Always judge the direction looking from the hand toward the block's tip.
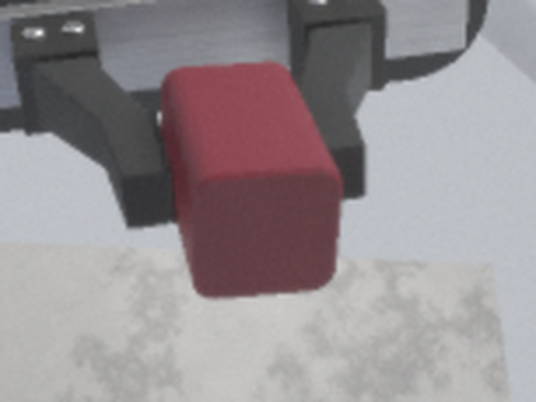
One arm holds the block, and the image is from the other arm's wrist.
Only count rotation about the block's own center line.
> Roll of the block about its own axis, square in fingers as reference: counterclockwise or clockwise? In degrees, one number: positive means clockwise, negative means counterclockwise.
-4
